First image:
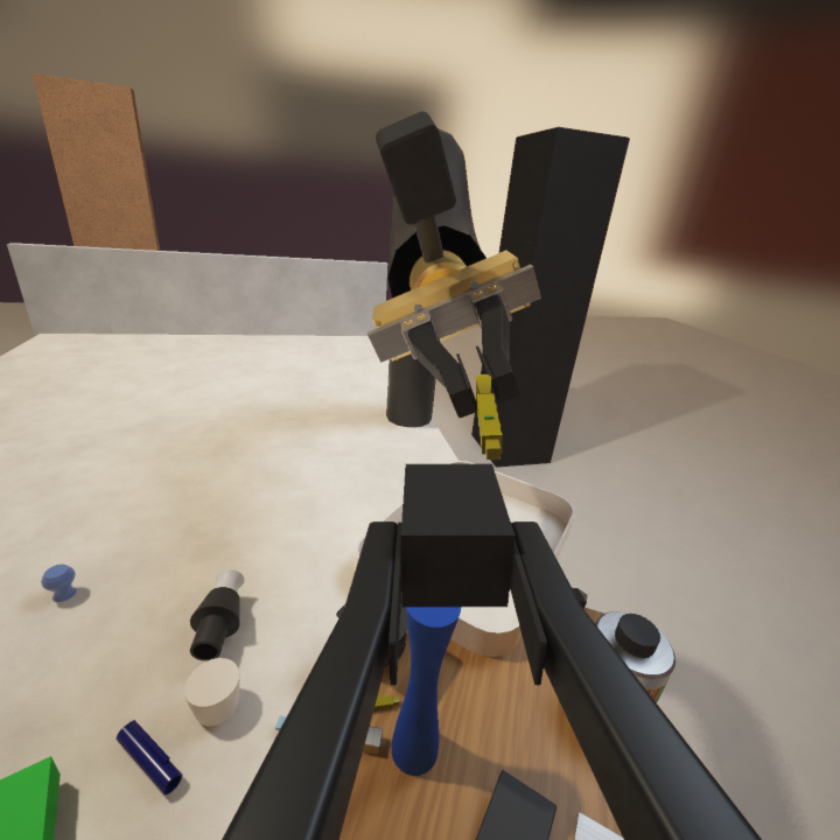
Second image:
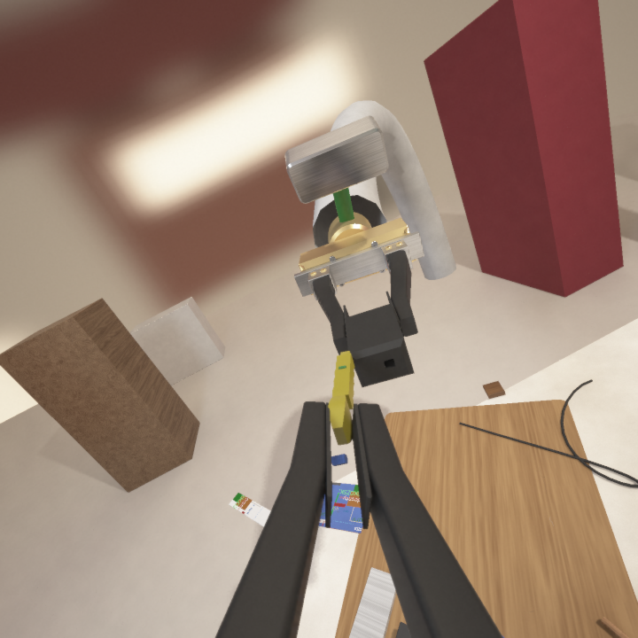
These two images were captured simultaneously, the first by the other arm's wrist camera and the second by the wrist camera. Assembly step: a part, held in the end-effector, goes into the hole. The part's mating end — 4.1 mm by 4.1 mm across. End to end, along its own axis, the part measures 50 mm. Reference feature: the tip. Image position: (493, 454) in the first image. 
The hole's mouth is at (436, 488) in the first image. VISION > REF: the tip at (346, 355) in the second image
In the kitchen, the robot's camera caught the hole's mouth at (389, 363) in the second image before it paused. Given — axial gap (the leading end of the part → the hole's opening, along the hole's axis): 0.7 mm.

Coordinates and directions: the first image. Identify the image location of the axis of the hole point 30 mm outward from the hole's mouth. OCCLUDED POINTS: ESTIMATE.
(433, 445)

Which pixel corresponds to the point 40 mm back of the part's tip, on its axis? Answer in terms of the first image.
(483, 394)

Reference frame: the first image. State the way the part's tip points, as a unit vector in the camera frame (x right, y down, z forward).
[-0.05, 0.49, -0.87]

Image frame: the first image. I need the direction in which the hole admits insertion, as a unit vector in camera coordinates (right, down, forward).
[0.00, 0.38, -0.92]

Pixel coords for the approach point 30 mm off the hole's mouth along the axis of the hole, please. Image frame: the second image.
(403, 412)

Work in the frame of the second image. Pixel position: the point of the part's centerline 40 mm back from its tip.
(341, 415)

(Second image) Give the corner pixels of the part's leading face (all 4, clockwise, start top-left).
(340, 352), (349, 350), (351, 358), (342, 360)

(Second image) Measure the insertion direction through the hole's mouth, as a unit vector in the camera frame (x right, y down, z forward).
[0.02, -0.48, 0.88]

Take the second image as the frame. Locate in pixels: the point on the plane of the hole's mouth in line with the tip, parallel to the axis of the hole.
(346, 354)

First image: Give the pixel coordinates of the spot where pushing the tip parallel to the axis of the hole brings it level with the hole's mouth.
(493, 455)

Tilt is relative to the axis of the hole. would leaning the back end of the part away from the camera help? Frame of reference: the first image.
yes

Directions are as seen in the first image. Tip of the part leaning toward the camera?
No

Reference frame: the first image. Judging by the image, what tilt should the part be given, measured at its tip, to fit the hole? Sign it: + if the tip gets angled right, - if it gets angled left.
4.5°

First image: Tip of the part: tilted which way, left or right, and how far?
4.5° to the left

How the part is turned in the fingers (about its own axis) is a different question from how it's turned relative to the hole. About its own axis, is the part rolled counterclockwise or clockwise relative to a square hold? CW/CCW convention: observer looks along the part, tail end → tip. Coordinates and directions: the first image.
counterclockwise

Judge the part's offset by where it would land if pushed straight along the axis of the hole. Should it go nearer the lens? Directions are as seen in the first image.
No

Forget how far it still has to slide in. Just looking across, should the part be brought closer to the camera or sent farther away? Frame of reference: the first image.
farther away

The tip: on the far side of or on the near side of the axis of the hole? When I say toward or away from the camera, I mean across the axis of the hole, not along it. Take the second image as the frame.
near side

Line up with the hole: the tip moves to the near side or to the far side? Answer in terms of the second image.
far side
